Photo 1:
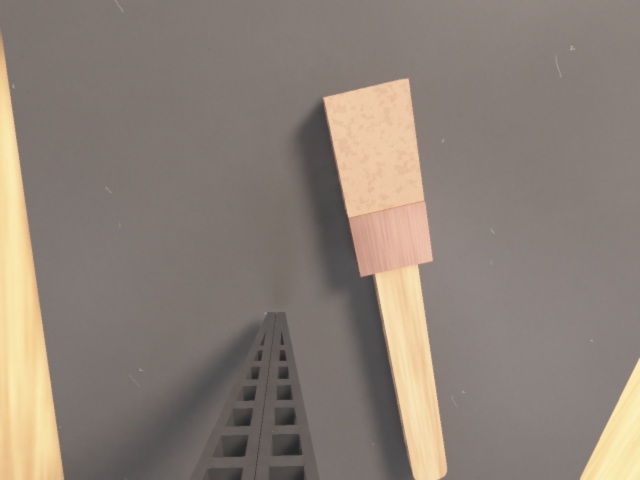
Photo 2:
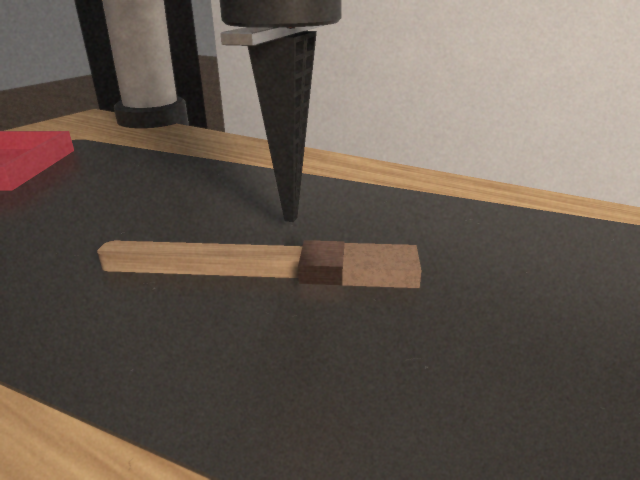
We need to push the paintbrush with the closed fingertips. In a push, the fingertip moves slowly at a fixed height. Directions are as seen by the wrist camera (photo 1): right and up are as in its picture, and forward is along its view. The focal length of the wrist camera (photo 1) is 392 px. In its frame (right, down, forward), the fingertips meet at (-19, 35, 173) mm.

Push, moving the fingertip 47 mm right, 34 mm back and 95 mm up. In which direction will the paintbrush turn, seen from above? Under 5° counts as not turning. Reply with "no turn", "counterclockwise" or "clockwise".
clockwise

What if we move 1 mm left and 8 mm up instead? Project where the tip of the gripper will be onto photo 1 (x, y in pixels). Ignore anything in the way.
(273, 300)
